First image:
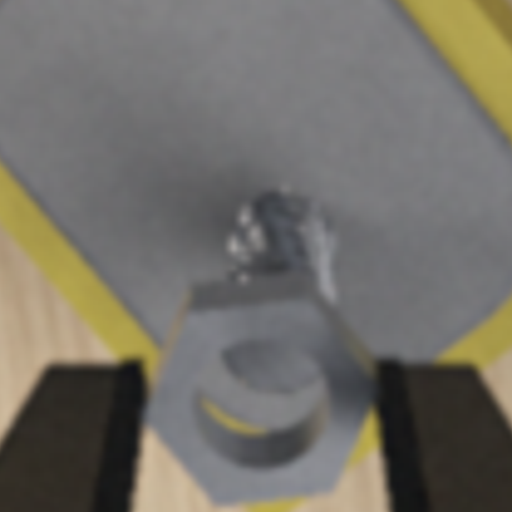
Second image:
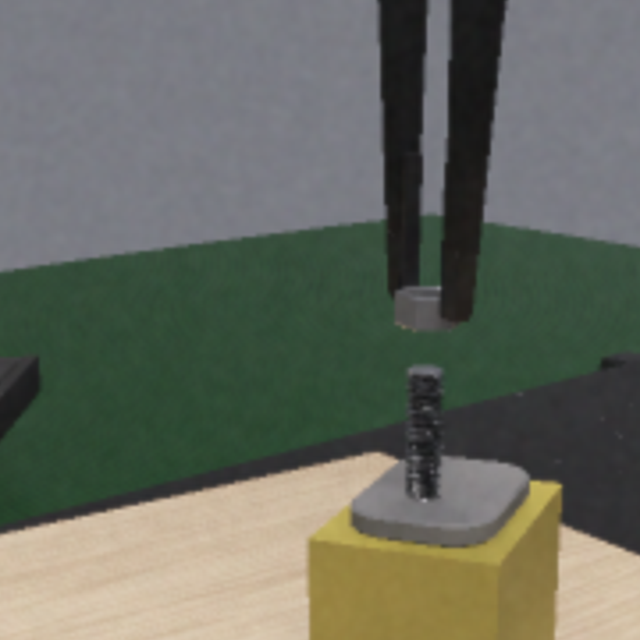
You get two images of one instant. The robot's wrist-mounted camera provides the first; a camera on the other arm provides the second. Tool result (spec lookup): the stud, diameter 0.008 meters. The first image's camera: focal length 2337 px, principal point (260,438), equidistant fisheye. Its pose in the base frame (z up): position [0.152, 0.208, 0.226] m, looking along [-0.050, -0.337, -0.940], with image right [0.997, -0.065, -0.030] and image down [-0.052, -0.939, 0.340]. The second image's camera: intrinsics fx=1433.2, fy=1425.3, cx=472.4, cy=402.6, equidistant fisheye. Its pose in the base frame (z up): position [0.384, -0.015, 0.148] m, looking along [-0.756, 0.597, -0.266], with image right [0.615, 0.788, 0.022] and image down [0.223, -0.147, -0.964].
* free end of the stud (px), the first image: (276,342)
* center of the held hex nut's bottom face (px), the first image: (260,370)
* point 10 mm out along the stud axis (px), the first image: (273,389)
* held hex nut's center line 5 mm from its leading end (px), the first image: (261,395)
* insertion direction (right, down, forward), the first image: [0.03, -0.34, 0.94]
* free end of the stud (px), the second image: (424,369)
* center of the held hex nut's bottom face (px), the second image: (428,323)
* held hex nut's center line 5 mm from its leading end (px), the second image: (429,300)
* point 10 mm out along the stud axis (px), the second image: (425,324)
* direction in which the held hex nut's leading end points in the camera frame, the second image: [-0.04, 0.95, 0.30]
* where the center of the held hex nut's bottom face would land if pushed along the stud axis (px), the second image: (427,368)
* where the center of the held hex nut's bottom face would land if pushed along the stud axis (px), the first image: (264,325)
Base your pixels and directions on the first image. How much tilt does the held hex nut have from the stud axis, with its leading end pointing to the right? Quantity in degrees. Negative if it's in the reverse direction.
-2
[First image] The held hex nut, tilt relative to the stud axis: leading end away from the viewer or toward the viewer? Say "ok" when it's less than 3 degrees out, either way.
ok
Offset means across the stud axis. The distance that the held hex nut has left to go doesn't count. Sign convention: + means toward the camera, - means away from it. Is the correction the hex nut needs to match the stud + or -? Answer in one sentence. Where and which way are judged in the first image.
The correction is -.
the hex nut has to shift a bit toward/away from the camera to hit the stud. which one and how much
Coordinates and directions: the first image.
away, 1.1 mm
